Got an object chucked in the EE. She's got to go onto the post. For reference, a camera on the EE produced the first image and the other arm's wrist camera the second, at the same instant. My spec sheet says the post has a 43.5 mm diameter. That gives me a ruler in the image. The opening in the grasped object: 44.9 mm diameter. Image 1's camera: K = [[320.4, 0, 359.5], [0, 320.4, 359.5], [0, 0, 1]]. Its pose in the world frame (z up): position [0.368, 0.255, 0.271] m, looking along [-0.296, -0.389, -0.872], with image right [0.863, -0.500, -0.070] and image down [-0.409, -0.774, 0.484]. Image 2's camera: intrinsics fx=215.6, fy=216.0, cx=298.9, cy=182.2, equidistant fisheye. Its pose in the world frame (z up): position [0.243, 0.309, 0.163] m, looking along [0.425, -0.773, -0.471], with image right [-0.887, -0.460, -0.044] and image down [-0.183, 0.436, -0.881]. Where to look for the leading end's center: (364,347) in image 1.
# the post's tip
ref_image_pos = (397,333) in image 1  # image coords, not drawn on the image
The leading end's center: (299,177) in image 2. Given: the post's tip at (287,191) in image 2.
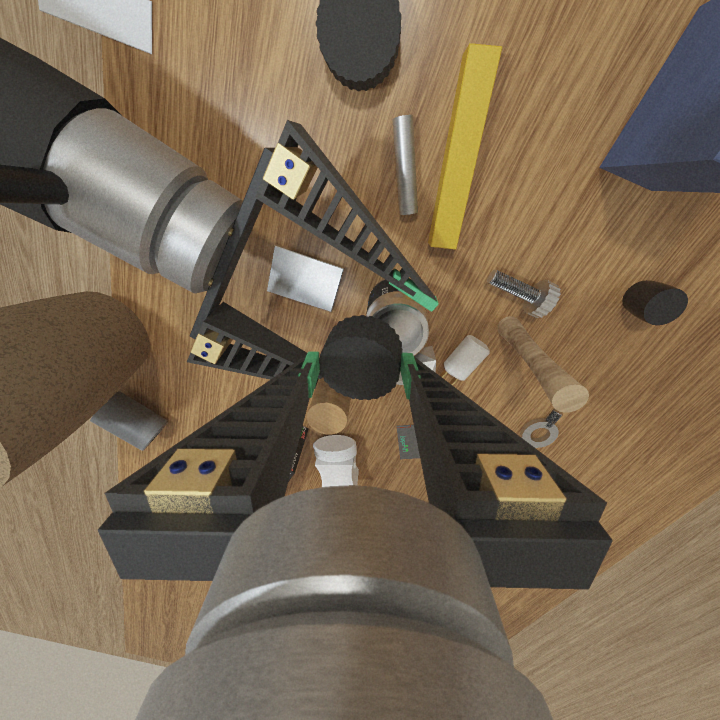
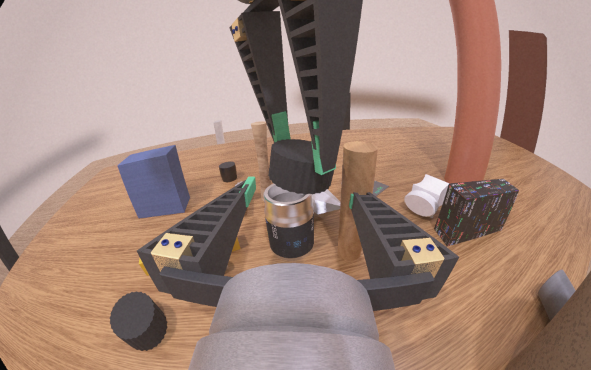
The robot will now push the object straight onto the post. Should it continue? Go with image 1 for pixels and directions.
Not yet. Tilt the object's back end 6 degrees right and 9 degrees toward the camera, pivoting on its leading end. Move the object 21.5 mm right. Then push it straight on.
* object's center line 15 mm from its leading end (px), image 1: (360,362)
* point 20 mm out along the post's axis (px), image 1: (398,346)
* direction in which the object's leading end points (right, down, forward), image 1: [0.17, -0.61, 0.77]
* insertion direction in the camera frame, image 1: [0.07, -0.48, 0.87]
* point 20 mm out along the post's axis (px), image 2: (285,170)
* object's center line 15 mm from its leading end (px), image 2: (303,159)
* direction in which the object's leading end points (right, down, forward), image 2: [-0.15, 0.87, 0.47]
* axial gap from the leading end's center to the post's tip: 21.9 mm
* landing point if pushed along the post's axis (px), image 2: (301,201)
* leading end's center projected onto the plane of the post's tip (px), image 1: (366,333)

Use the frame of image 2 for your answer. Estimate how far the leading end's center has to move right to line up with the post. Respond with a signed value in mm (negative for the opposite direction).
-11.0

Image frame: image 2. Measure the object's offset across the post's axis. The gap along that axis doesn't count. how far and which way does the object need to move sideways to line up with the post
11.0 mm left

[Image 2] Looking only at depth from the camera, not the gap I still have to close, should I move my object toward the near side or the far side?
Toward the far side.

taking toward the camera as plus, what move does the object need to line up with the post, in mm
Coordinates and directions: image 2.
-18.4 mm
